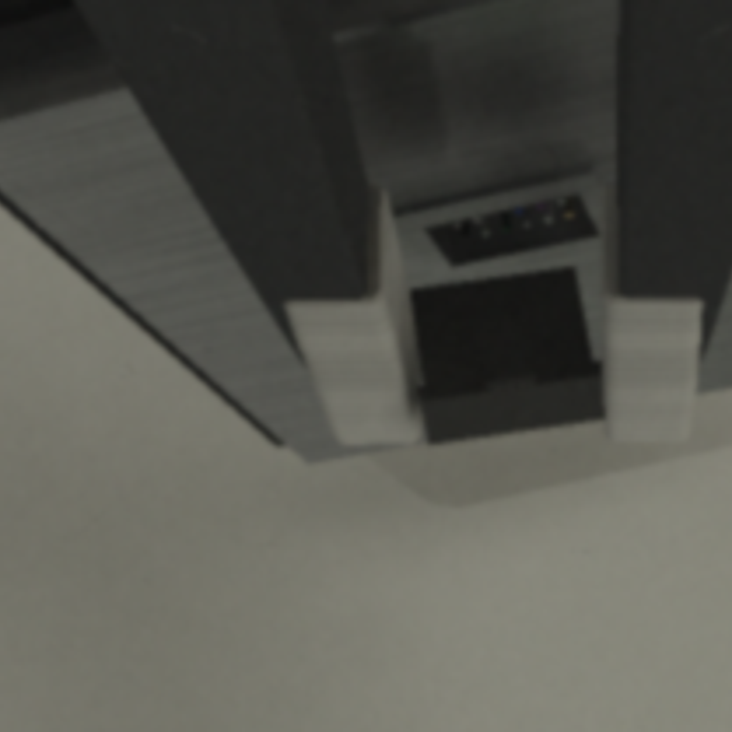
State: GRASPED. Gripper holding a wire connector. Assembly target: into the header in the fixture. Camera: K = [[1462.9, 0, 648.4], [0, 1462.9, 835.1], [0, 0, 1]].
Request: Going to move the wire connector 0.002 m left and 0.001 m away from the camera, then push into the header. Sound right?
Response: No. That move goes the wrong way. Swing the wire connector's tail end 8 deg left and 6 deg away from the camera, pivoting on its leading end. Twist it 18 deg counterclockwise, as seen from its tail end. Shift the wire connector 0.002 m right and 0.001 m away from the camera. Then push it straight in.
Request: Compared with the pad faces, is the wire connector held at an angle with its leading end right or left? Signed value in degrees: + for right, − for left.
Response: -9
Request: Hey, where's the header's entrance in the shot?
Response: [512, 232]
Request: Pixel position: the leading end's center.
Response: [494, 298]
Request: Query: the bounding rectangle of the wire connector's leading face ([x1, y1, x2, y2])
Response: [408, 263, 576, 331]
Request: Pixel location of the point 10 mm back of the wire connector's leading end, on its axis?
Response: [508, 374]
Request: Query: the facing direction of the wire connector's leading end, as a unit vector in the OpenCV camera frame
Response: [-0.18, -0.94, 0.31]
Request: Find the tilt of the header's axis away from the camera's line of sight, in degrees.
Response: 54
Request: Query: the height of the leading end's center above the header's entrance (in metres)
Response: 0.009
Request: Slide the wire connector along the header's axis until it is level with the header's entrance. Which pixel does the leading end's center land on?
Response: [494, 226]
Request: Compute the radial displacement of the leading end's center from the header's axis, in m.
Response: 0.002
